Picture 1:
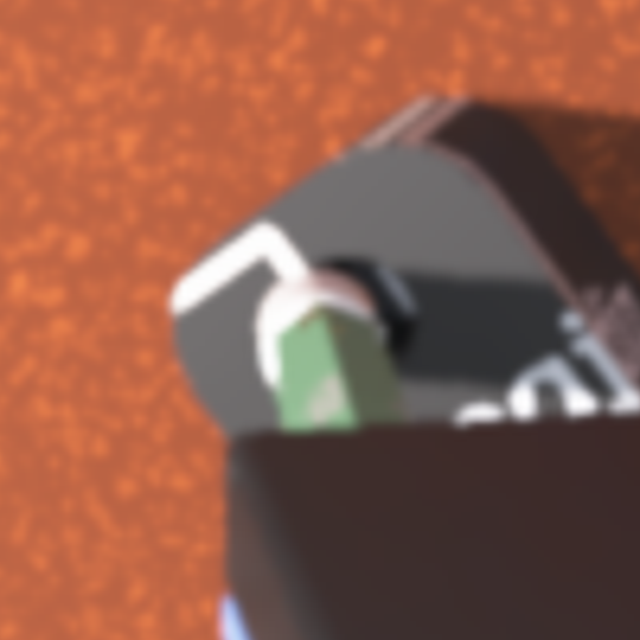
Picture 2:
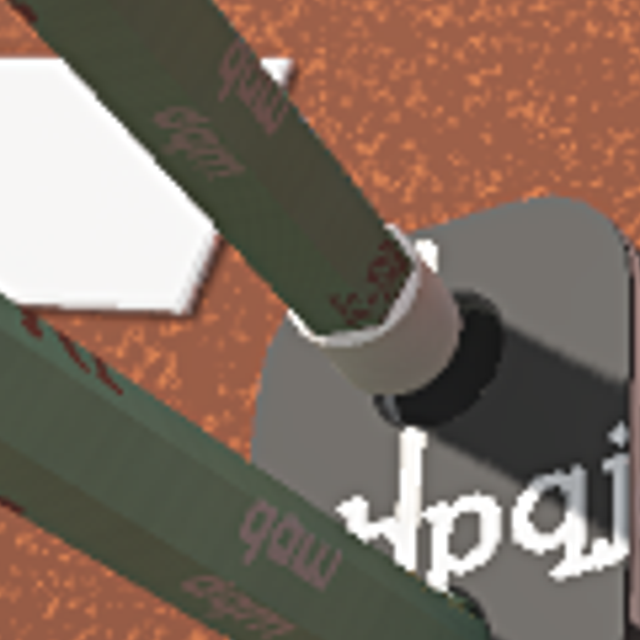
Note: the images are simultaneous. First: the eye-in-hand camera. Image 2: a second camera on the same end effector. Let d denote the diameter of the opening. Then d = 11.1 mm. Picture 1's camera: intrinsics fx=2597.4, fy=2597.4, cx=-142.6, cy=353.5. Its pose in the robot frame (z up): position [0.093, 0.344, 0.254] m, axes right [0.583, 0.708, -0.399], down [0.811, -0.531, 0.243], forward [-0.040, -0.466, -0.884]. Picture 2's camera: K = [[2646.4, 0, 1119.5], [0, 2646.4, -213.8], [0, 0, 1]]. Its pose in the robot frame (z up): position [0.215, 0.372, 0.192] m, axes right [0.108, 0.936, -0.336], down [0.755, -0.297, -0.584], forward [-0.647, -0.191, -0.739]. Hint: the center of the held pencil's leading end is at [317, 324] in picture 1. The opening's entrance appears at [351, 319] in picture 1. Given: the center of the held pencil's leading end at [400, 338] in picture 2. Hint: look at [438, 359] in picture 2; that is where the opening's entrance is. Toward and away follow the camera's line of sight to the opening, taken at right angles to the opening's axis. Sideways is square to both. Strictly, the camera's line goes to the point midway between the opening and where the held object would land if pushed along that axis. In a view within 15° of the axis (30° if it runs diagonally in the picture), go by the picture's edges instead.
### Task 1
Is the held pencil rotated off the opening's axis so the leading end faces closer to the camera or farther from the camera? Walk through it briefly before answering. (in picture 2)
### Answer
If it were straight, the held pencil would be seen about 43° from end-on
It's seen about 27° from end-on
Its tail end leans 43 - 27 = 16° closer to the camera, so its leading end points farther from the camera
Answer: farther

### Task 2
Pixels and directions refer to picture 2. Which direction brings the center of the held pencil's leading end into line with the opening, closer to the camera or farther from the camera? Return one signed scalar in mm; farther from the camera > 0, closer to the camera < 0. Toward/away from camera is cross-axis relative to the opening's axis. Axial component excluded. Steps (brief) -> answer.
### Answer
Picture 2: leading end at [400, 338], opening at [438, 359]
Picture 1: leading end at [317, 324], opening at [351, 319]
Let g be the gap along the axis, d the offset away from picture 2's camera, and s the offset downward in picture 2
s ≈ 0.5 mm
In picture 2 it looks 3.4 mm out along the axis: 0.68 g + 0.74 d = 3.4
In picture 1 it looks -1.8 mm across the axis (right is positive): -0.83 d + 0.56 s = -1.8
Solving: g = 2.3 mm, d = 2.5 mm
Answer: -2.5

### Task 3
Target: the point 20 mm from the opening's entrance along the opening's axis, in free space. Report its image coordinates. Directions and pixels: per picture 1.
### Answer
[295, 375]

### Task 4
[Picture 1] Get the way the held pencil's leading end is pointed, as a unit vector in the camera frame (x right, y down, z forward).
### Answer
[0.12, -0.21, 0.97]

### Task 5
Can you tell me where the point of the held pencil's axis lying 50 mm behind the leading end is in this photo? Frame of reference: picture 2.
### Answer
[167, 61]

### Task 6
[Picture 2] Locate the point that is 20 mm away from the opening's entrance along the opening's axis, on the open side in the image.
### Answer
[295, 245]

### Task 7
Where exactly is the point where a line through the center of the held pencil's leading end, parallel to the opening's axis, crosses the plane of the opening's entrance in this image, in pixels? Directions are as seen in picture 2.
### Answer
[415, 350]

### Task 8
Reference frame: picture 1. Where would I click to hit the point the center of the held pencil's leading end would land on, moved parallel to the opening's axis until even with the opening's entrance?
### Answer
[322, 319]

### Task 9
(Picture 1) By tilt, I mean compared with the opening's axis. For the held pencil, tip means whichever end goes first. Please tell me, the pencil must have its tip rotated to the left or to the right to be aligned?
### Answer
To the right.
